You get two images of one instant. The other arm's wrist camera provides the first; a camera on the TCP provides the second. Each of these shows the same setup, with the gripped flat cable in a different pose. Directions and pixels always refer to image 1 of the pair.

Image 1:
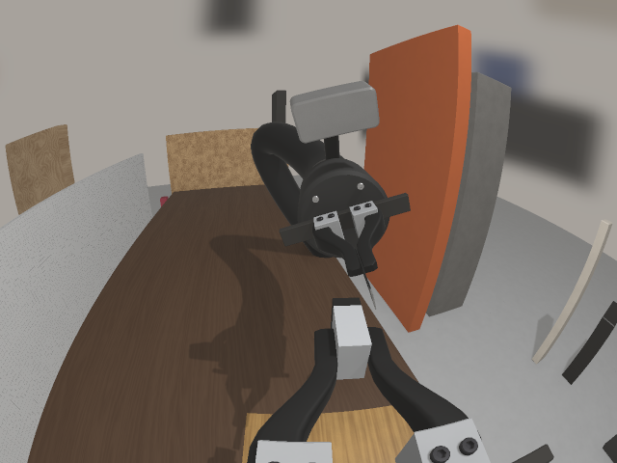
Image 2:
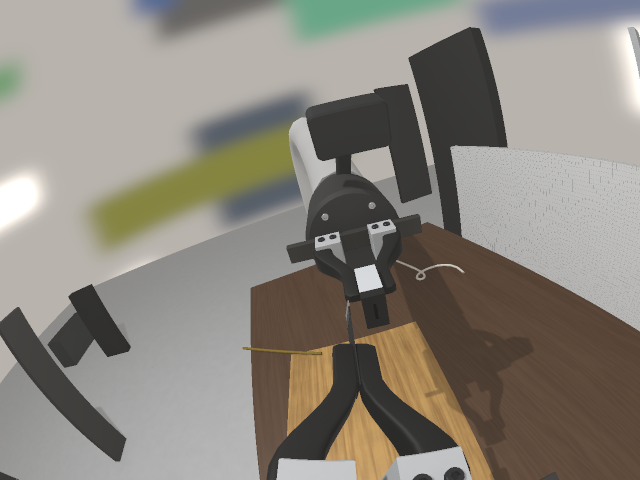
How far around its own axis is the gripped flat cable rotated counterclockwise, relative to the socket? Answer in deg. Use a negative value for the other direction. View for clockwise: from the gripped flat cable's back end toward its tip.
-17
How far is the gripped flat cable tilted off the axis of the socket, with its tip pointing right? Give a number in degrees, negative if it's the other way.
0
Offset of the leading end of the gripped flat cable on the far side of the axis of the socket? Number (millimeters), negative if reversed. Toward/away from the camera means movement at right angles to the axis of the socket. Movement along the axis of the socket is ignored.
-3
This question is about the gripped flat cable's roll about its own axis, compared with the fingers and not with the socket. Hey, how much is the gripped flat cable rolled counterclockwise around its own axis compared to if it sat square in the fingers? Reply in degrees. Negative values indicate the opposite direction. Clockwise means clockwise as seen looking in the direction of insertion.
0
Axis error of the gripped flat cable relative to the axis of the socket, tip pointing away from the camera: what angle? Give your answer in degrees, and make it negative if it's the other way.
0
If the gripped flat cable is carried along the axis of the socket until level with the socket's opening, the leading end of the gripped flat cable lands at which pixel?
(374, 302)
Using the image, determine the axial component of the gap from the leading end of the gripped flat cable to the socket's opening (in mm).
0 mm

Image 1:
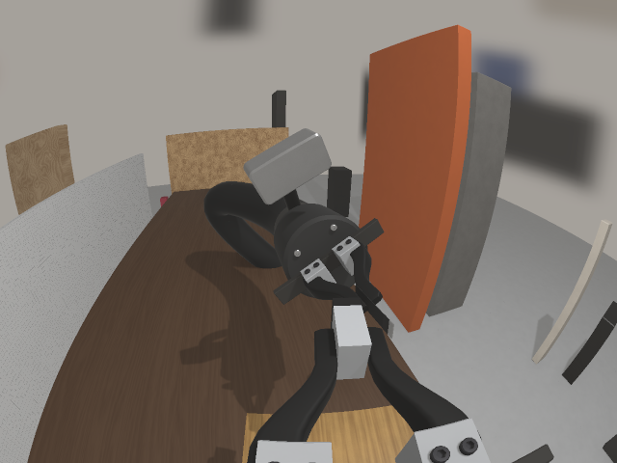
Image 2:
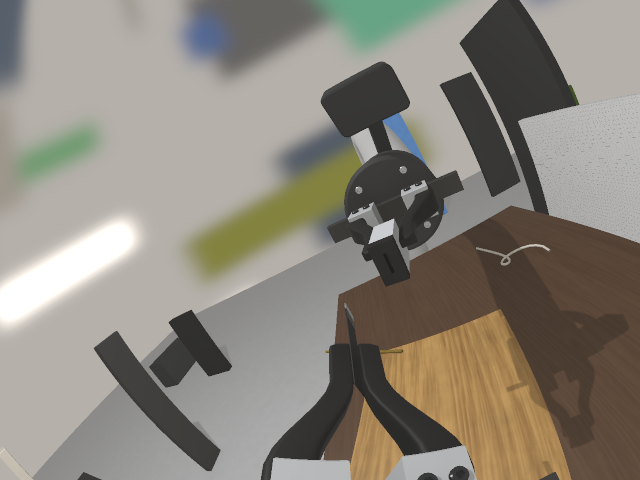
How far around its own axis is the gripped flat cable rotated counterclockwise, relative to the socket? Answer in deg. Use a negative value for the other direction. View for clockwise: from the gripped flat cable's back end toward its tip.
-2
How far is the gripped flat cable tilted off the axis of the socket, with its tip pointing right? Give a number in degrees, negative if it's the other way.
16
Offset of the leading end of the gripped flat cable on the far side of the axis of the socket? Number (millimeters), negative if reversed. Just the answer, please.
22
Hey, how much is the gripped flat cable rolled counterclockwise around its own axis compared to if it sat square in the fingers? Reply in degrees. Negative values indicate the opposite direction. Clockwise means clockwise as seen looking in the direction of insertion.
30
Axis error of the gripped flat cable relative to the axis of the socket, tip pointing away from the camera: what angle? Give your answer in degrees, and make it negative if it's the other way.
-2
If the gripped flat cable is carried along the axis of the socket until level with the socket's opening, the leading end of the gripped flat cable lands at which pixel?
(394, 335)
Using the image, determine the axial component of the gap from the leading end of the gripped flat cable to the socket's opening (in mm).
2 mm

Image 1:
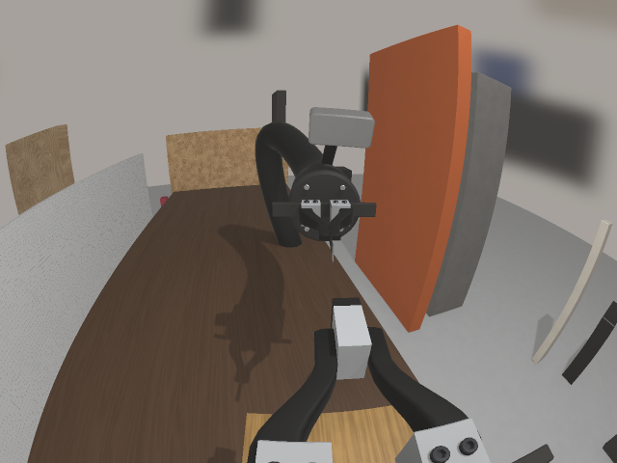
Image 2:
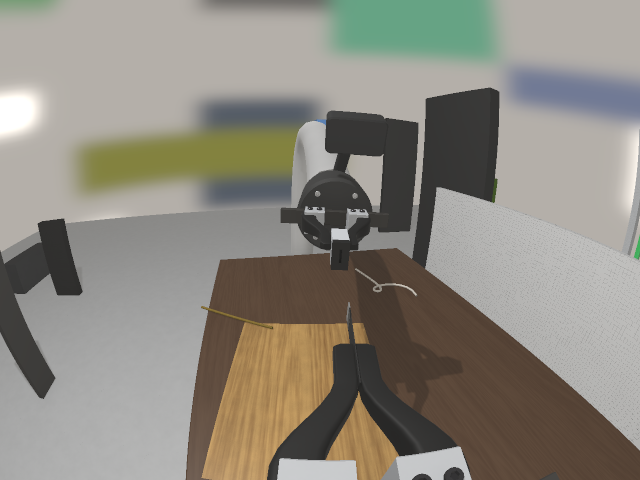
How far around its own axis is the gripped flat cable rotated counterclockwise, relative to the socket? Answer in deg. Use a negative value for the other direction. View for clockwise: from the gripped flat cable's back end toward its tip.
0
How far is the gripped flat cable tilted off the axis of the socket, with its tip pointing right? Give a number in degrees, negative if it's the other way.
0
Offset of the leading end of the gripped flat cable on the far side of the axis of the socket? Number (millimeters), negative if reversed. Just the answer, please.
0
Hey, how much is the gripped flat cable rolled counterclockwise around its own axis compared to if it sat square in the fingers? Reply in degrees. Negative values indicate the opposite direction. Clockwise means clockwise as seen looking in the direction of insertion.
0
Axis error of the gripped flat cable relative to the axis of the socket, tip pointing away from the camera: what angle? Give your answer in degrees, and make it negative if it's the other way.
0
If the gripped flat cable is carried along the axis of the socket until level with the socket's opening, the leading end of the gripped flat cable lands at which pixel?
(344, 315)
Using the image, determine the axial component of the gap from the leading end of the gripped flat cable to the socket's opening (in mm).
58 mm

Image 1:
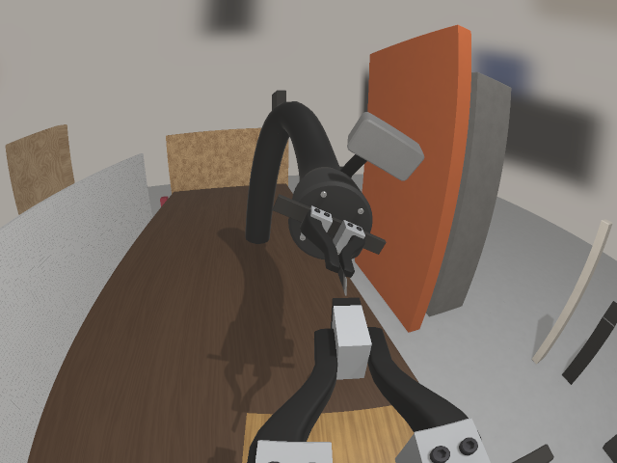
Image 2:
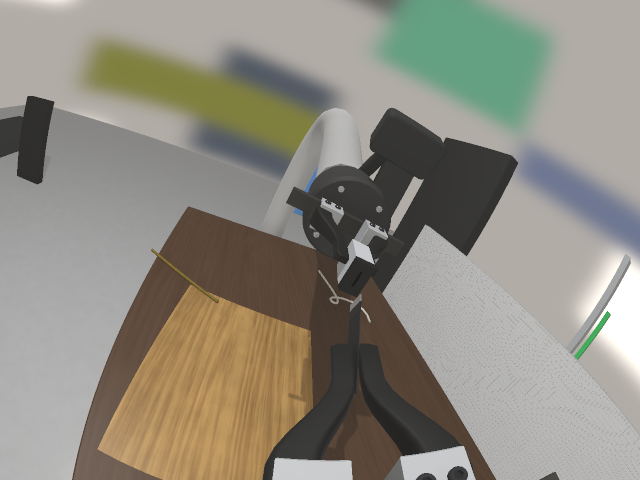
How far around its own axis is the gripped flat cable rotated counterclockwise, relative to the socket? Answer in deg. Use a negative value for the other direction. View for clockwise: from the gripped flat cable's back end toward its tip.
0
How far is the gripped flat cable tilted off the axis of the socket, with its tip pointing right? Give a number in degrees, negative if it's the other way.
3
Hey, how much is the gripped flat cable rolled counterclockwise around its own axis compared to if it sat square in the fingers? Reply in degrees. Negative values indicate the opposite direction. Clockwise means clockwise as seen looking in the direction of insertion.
-24
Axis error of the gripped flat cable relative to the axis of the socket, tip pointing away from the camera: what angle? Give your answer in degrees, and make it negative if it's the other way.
-13
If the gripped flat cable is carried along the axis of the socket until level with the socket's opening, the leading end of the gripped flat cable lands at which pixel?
(351, 314)
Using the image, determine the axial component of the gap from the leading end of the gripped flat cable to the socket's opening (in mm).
21 mm

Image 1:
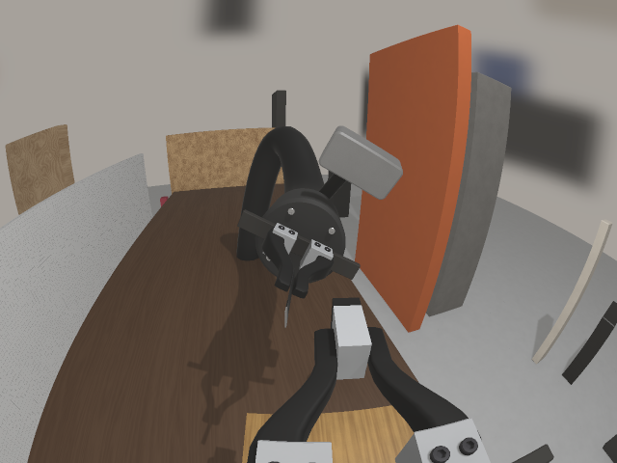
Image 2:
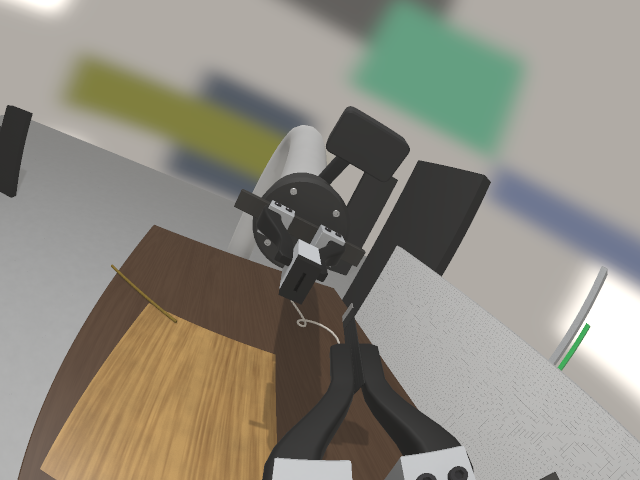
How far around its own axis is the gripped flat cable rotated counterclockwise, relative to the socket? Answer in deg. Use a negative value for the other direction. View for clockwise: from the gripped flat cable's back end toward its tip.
2
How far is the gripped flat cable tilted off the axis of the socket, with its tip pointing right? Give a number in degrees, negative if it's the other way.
-2
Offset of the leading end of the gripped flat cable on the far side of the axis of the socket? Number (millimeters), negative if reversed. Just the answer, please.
2
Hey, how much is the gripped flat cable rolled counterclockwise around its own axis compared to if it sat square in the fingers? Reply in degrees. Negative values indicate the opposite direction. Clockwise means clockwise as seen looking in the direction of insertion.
-24
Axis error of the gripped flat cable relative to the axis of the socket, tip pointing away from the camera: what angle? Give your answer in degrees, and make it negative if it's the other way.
-5
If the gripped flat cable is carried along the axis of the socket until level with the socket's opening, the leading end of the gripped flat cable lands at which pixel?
(285, 320)
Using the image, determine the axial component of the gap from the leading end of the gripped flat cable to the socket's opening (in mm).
1 mm

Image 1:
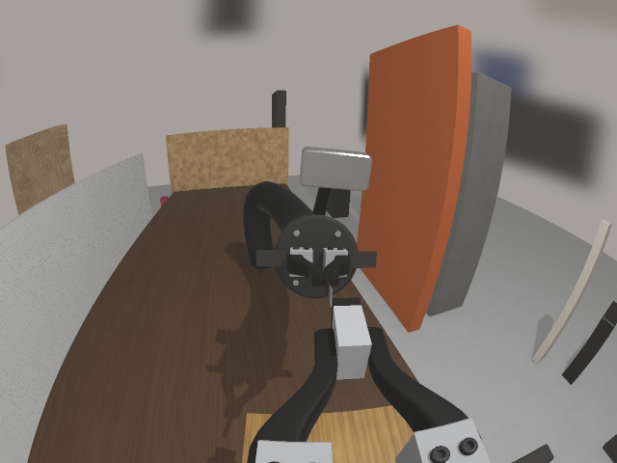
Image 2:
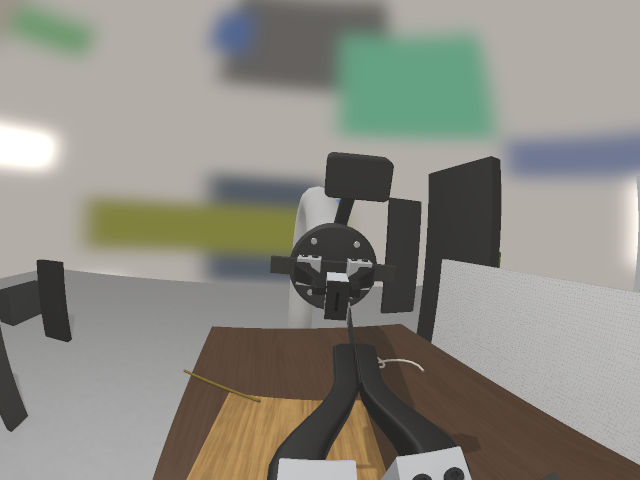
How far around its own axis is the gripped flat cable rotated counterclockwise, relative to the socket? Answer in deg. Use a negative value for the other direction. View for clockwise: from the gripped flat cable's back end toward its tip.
1
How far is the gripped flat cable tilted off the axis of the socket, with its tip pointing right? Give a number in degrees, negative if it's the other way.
5
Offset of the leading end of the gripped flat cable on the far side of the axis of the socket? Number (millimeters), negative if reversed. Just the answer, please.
-1
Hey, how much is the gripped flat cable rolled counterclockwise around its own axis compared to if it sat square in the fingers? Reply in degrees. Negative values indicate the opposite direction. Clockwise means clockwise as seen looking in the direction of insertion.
-1
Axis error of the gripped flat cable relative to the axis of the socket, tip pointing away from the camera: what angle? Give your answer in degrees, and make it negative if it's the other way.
-16
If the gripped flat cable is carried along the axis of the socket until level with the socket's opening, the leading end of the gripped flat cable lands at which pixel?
(333, 315)
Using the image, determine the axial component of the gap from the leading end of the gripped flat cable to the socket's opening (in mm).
12 mm
